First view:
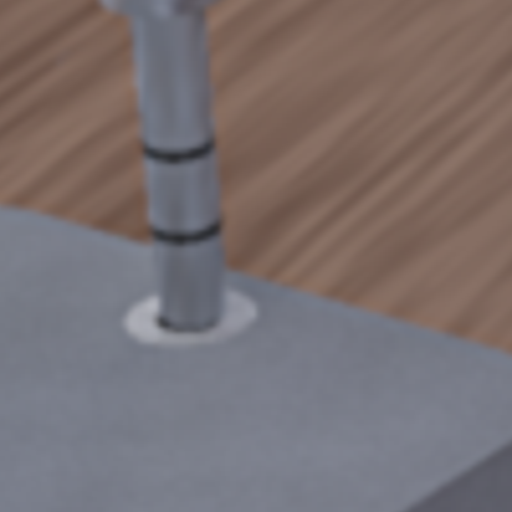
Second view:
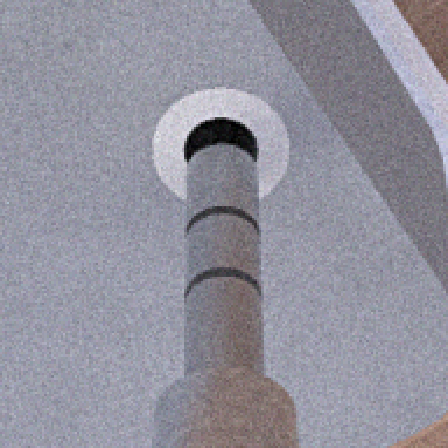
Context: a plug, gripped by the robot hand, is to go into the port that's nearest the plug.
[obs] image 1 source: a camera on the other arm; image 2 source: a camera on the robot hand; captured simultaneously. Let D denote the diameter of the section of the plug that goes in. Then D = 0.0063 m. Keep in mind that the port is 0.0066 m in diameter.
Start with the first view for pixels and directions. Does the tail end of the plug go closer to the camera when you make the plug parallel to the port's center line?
No
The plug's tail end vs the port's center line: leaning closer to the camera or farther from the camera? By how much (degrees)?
3° closer
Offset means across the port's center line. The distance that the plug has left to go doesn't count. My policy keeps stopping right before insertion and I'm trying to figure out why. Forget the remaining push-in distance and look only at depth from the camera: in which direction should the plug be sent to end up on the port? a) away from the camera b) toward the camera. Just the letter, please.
a
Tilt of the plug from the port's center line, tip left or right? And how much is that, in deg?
1° left
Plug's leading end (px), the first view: [194, 320]
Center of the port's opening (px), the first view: [190, 316]
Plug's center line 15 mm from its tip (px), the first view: [180, 162]
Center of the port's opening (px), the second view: [221, 150]
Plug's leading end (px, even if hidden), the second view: [221, 168]
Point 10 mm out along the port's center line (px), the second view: [221, 221]
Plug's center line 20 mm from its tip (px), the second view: [223, 328]
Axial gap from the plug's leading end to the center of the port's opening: 0.3 mm
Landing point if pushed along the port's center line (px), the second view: [221, 166]
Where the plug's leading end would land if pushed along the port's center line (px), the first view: [195, 323]
